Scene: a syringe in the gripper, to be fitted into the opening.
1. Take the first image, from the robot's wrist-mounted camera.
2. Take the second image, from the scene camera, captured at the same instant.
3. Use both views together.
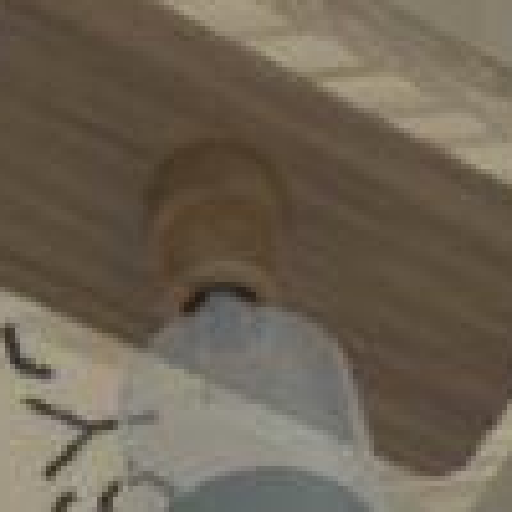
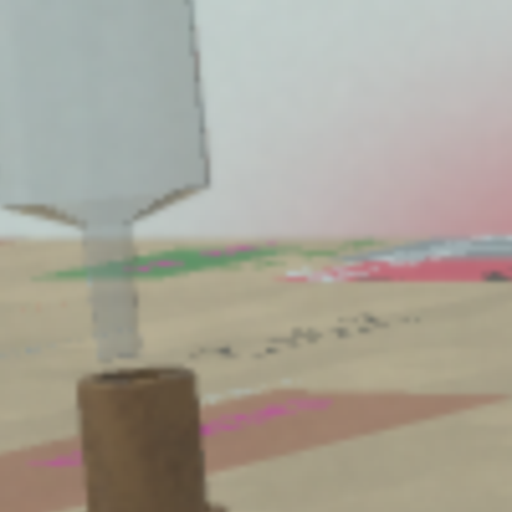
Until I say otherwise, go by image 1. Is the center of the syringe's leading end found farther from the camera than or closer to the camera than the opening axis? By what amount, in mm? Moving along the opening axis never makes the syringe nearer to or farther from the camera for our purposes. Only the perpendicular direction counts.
Closer, 2 mm

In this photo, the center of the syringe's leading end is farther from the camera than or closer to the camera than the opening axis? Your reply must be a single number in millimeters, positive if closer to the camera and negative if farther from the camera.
2

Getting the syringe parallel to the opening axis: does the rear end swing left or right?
Left

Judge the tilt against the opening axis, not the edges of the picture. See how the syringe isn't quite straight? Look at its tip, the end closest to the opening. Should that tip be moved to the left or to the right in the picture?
Right

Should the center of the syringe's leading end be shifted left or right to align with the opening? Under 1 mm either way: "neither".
neither
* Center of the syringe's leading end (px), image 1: (222, 311)
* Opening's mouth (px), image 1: (223, 317)
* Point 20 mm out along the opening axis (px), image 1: (228, 424)
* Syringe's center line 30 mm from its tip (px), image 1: (250, 491)
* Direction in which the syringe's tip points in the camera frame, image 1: [-0.16, -0.48, 0.86]
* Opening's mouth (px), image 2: (135, 375)
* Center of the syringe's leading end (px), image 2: (119, 357)
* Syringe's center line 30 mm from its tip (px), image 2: (91, 75)
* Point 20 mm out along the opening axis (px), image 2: (118, 187)
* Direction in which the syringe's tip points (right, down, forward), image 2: [0.10, 1.00, -0.01]
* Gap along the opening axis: 2 mm
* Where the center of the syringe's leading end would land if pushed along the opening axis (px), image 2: (121, 377)
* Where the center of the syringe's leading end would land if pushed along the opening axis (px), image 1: (221, 301)

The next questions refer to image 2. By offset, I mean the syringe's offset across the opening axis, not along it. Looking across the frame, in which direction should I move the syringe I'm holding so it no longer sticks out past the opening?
To the right.

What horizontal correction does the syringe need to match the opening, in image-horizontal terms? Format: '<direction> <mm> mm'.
right 1 mm
